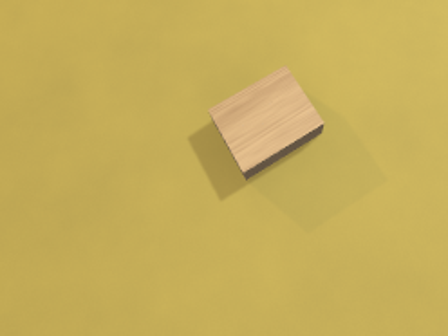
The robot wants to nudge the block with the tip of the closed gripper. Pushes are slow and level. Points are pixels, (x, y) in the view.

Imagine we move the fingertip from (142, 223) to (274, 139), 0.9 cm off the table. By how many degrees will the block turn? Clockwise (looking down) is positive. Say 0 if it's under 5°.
-27
